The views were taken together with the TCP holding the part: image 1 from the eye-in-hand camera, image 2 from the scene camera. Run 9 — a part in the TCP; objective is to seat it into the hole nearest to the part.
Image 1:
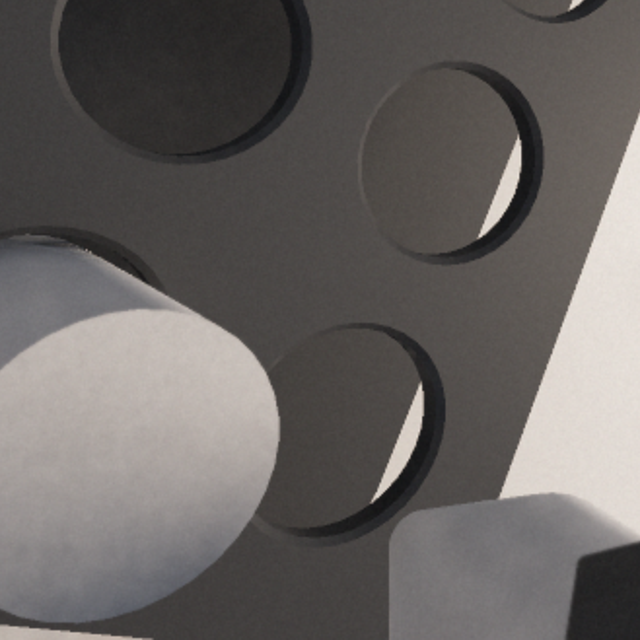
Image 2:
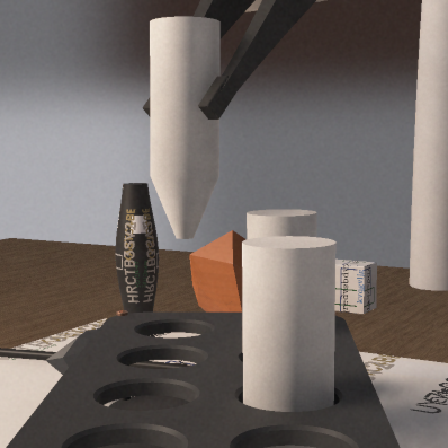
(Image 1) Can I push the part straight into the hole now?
No. Move the part 6 mm right and 2 mm up in the image. Then slide it straight in.
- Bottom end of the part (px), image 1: (416, 539)
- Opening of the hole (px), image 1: (344, 433)
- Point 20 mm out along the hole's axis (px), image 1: (402, 470)
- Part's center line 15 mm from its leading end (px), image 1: (473, 589)
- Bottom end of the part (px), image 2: (184, 238)
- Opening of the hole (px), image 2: (174, 328)
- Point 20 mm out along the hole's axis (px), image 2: (173, 280)
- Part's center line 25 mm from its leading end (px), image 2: (184, 177)
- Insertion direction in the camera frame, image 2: [0.01, 0.99, 0.17]
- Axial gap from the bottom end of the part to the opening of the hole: 37 mm
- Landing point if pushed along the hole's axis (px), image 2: (186, 325)
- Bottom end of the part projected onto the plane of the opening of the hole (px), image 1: (304, 456)
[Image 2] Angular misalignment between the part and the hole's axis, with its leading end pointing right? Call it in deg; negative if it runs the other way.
-1
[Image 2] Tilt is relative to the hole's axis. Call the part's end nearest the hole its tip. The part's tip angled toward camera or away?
toward
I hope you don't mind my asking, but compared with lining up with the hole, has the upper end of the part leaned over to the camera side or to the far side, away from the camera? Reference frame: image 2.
Far side
